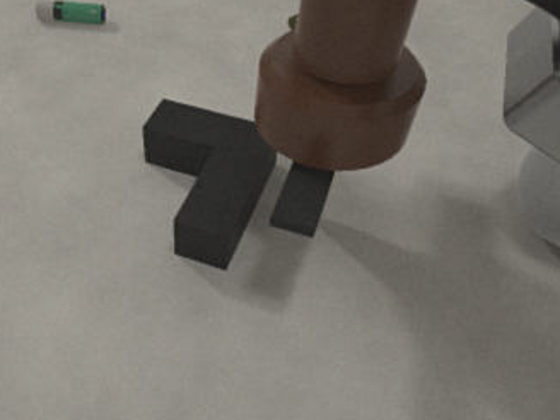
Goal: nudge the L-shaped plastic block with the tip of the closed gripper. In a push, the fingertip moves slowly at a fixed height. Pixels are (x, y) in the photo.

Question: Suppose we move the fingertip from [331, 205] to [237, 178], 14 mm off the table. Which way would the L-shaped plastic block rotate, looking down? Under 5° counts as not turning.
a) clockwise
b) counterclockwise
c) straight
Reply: c
